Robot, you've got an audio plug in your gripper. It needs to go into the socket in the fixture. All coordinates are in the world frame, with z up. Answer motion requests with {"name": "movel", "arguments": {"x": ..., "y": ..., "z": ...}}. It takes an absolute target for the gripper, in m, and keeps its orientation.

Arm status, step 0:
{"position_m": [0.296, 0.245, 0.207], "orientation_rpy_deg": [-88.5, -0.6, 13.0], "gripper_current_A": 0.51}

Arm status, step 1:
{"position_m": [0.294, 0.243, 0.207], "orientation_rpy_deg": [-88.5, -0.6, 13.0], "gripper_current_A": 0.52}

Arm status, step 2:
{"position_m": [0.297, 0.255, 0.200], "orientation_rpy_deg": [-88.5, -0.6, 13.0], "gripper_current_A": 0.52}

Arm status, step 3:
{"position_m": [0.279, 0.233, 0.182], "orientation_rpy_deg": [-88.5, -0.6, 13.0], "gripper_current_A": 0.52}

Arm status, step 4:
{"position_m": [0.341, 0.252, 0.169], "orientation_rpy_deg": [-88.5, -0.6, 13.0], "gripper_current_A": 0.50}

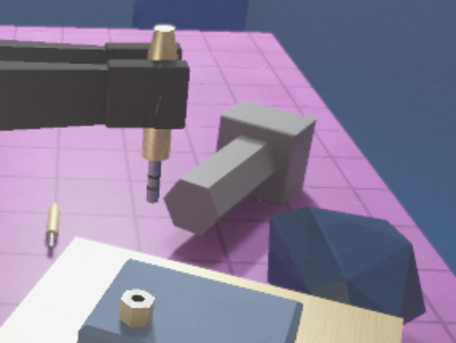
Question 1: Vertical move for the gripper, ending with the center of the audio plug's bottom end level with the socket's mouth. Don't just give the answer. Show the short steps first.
Now at [0.341, 0.252, 0.169]
Move by [0.000, 0.000, -0.034]
x: 0.341 + 0.000 = 0.341
y: 0.252 + 0.000 = 0.252
z: 0.169 - 0.034 = 0.135
Final answer: {"name": "movel", "arguments": {"x": 0.341, "y": 0.252, "z": 0.135}}
